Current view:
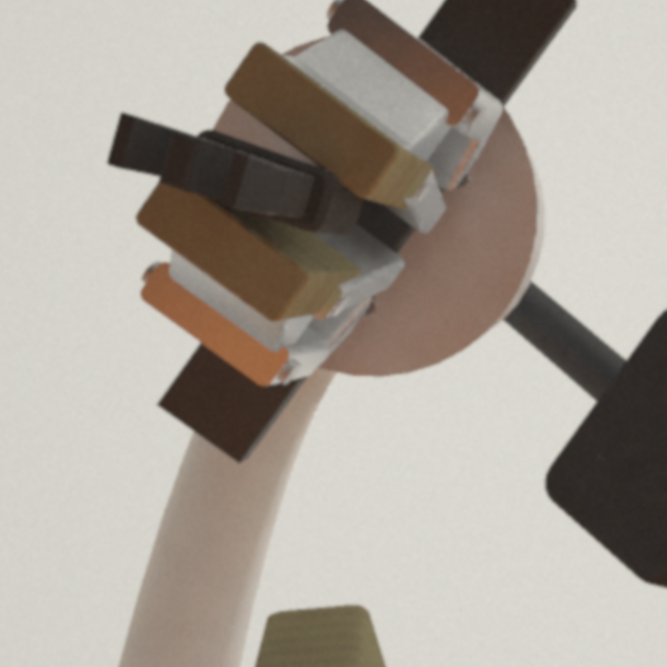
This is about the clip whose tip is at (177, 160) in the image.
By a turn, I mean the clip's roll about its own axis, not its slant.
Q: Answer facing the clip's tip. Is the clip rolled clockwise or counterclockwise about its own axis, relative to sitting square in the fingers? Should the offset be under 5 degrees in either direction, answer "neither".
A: counterclockwise
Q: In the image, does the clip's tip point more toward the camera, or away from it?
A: toward
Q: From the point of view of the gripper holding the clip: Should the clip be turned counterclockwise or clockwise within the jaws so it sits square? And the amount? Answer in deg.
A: counterclockwise, 17.8 degrees
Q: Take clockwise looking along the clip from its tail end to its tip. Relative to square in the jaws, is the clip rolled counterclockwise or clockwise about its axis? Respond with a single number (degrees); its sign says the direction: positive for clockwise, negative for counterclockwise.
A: +17.8
